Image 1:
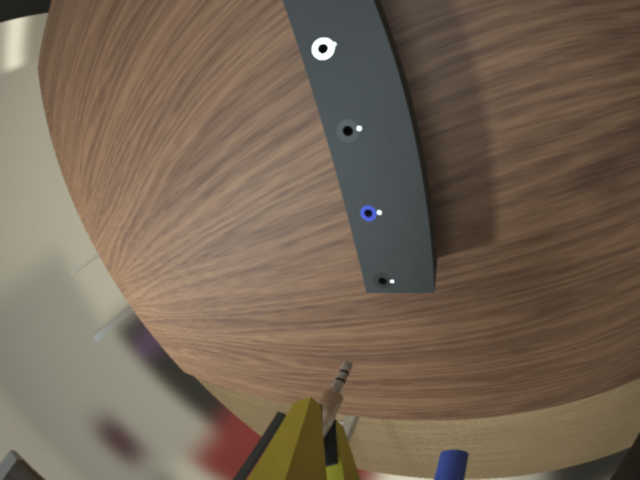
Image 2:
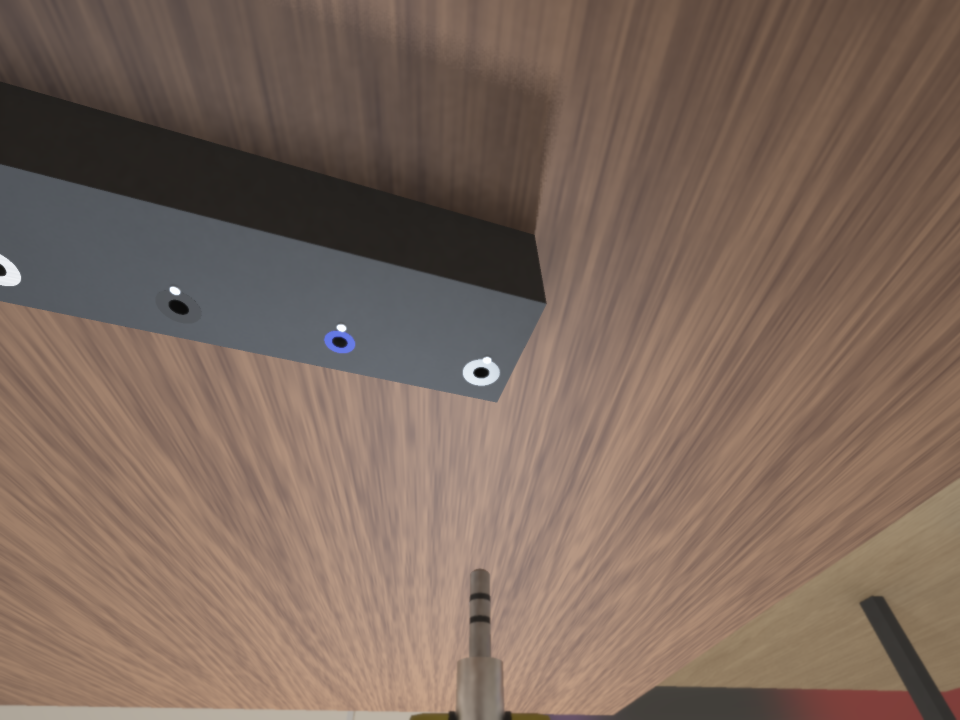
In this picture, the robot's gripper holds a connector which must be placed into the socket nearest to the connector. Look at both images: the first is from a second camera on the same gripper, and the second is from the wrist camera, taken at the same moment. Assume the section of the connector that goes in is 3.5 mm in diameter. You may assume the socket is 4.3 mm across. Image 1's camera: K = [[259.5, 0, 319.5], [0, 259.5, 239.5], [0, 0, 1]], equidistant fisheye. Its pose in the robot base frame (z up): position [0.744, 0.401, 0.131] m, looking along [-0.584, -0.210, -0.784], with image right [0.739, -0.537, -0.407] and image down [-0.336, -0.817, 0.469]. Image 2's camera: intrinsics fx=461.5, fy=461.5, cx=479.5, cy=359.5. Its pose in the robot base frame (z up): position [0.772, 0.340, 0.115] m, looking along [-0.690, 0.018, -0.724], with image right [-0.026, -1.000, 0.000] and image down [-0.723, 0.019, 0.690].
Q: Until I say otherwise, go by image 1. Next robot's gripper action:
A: It's lined up and straight, so guide it straight in.
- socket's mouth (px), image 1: (382, 281)
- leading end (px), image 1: (348, 363)
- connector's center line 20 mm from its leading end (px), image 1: (326, 410)
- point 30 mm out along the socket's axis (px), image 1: (365, 324)
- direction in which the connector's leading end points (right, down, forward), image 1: [0.41, -0.47, 0.78]
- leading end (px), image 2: (480, 571)
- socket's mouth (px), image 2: (481, 372)
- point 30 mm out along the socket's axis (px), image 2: (481, 474)
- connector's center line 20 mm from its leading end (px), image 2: (479, 710)
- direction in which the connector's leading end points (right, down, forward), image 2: [0.00, -0.69, 0.72]
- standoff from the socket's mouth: 50.0 mm
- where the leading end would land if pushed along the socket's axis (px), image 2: (480, 372)
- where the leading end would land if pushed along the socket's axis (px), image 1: (382, 280)
